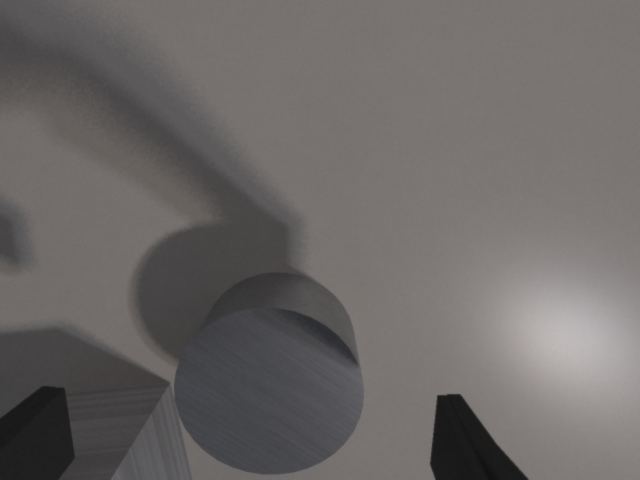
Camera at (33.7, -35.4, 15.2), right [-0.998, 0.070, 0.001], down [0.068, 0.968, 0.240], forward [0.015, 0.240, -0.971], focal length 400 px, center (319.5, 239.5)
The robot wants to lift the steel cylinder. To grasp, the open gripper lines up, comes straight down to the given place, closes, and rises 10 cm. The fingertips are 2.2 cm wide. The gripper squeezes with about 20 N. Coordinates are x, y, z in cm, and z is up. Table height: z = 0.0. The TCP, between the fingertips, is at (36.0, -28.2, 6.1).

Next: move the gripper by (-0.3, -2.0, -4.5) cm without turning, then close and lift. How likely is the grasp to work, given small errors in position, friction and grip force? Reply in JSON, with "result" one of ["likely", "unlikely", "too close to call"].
{"result": "unlikely"}
